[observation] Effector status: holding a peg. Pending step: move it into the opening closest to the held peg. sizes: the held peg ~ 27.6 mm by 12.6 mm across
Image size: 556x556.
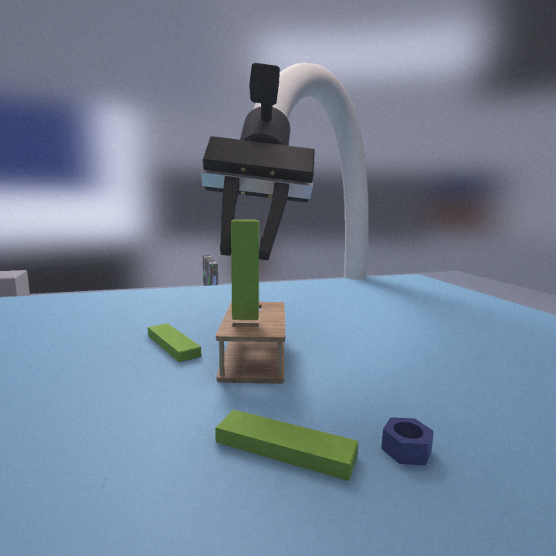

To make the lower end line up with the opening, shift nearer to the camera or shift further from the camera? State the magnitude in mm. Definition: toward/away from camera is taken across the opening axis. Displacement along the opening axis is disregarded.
Hard to tell from this view: somewhere between 2 mm nearer and 12 mm further. A closer look or another angle would help.

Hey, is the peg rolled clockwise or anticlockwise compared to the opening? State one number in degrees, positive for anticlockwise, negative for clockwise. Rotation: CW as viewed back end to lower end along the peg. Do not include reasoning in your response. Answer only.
0

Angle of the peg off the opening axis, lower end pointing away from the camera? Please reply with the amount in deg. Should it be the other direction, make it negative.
0
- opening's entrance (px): (245, 324)
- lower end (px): (245, 318)
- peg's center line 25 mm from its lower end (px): (245, 295)
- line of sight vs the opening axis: 71°
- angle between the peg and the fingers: 49°
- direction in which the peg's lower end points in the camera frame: [-0.01, 0.98, 0.21]
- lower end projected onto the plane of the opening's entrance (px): (245, 324)
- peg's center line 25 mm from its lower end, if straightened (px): (245, 295)
